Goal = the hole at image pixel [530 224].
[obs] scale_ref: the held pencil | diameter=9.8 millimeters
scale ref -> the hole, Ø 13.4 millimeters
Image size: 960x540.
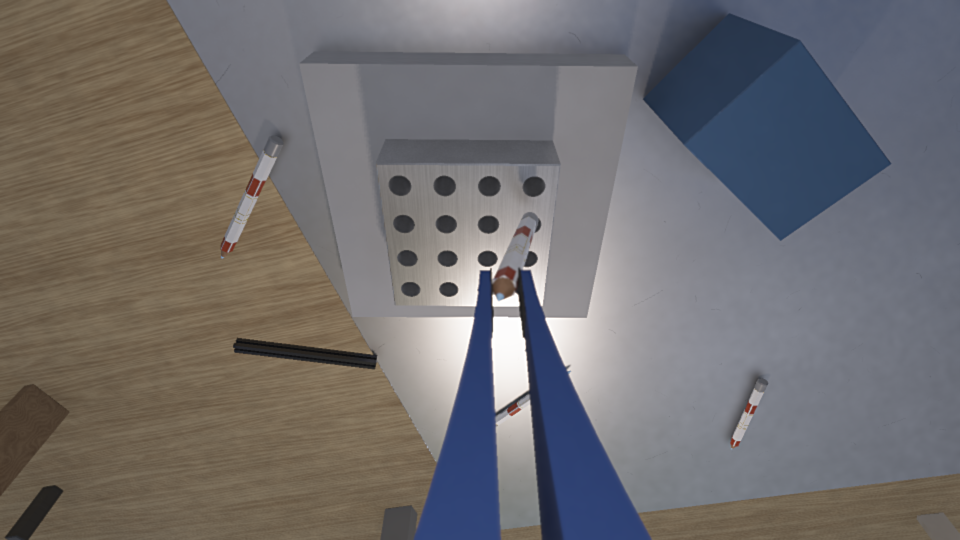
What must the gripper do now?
Tilt the held pencil's tail end 7° right and 20° away from the camera, pivoting on its leading end. Move the held pencil 12 mm away from the camera. Then slide it straight in.
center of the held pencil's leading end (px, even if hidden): (530, 219)
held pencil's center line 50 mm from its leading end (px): (521, 242)
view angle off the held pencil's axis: 14°
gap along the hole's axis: 13 mm
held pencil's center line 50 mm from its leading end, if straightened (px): (539, 271)
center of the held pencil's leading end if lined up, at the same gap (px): (532, 236)
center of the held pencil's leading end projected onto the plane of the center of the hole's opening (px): (528, 208)
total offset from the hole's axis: 12 mm
